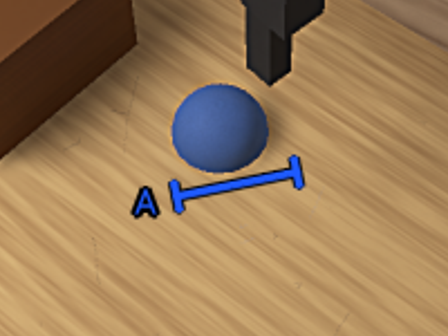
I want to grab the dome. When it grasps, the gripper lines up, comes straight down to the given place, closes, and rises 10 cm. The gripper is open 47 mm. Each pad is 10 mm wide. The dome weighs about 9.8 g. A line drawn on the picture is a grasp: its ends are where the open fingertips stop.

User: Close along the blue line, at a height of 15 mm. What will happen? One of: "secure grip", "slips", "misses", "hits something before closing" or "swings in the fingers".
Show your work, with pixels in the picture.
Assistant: Open fingertips: (176, 196) and (296, 172)
Way in: clear.
Between the pads: nothing. They close 18 mm to the side of it.
Answer: misses
